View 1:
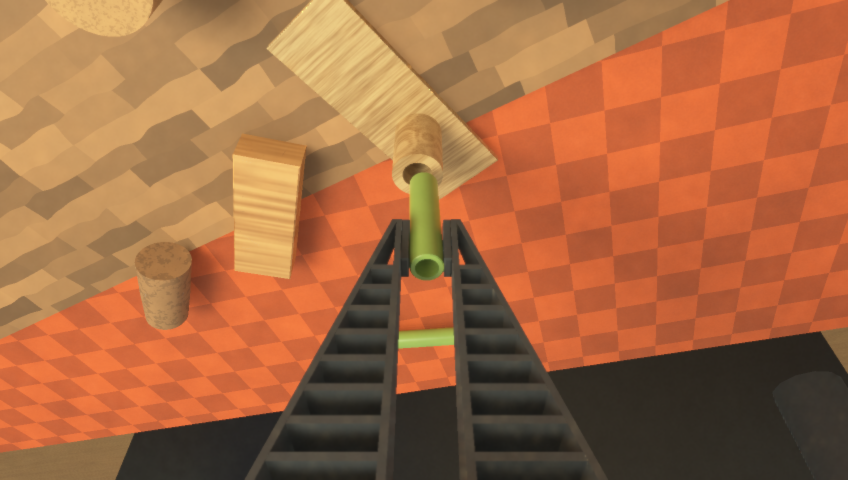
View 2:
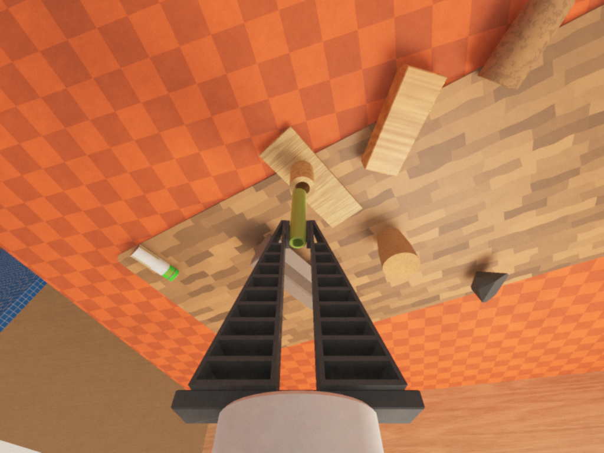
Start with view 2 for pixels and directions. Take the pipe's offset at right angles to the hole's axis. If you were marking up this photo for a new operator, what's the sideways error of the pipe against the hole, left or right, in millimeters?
Left, 2 mm
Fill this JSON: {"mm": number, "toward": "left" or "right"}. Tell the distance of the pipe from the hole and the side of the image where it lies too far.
{"mm": 2, "toward": "left"}
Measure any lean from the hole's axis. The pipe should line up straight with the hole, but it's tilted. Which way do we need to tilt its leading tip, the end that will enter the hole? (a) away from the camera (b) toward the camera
a
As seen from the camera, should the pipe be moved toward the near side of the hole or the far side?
near
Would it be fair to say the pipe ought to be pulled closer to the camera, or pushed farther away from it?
pulled
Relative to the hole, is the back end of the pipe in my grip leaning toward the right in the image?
No
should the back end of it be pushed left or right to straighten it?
right
